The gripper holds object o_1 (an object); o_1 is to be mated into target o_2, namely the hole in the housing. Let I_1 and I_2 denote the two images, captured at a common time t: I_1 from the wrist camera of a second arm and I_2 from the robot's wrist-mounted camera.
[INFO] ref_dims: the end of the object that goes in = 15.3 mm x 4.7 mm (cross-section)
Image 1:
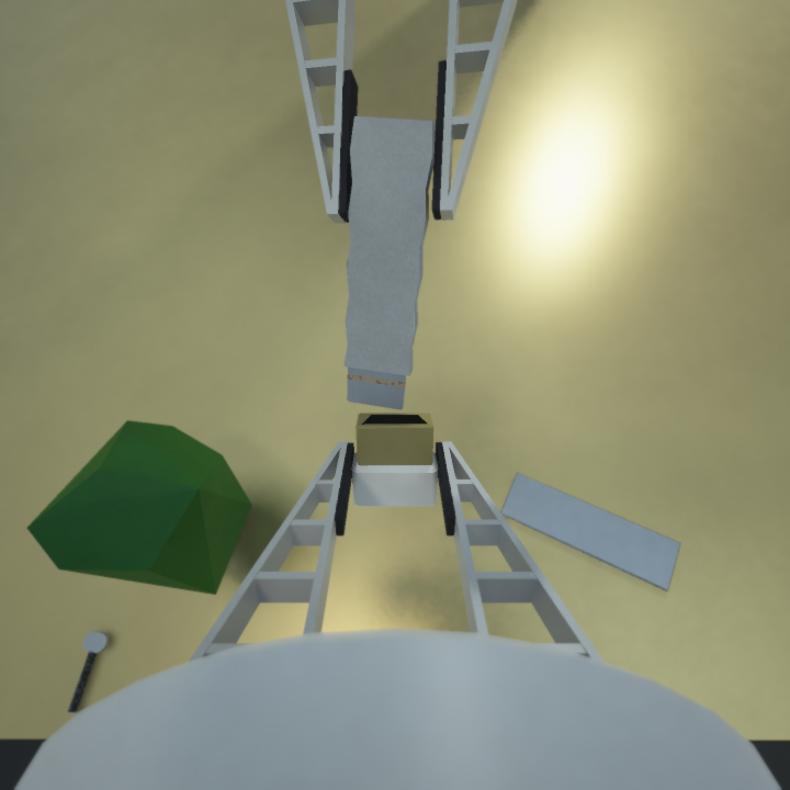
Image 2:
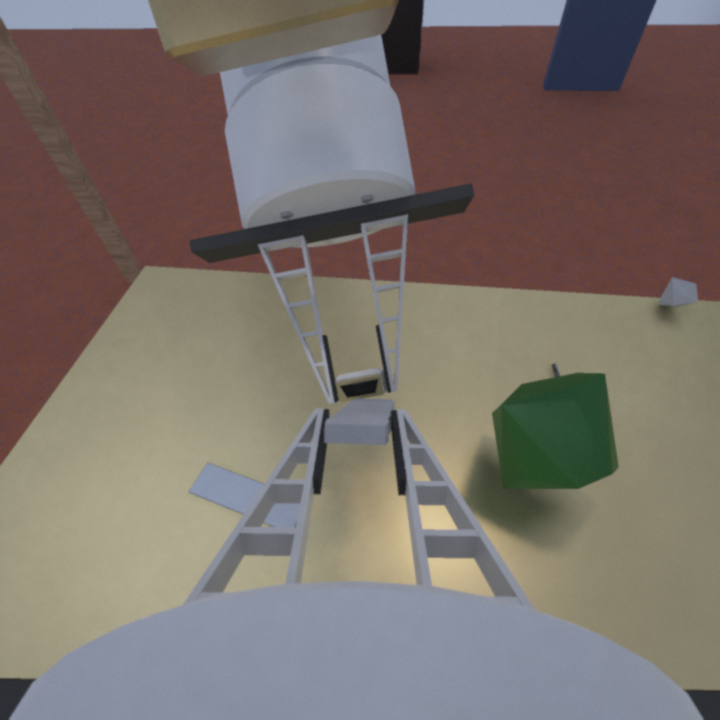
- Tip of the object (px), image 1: [376, 402]
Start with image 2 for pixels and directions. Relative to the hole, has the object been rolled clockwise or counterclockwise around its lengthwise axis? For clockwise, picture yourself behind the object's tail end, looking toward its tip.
Clockwise
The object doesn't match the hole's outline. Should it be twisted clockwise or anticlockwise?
anticlockwise
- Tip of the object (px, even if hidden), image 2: [374, 404]
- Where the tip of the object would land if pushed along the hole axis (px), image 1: [376, 407]
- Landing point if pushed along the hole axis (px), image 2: [374, 403]
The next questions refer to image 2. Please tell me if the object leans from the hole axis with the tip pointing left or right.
Right
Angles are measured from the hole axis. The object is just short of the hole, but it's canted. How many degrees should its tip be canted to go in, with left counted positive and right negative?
+5°
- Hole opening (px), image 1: [394, 419]
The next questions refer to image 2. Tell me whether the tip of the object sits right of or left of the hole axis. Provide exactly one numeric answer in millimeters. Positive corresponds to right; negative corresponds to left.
6.1
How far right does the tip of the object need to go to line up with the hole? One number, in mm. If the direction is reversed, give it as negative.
-6.1
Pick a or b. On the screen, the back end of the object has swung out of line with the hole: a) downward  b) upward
b
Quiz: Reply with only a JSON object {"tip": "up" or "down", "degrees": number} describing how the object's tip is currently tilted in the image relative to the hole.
{"tip": "down", "degrees": 2}
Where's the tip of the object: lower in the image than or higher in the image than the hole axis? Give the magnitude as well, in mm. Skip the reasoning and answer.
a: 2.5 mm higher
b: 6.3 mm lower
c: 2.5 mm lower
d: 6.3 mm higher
b
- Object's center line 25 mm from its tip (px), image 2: [369, 412]
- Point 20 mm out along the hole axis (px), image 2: [358, 395]
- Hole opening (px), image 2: [360, 388]
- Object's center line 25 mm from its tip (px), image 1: [382, 311]
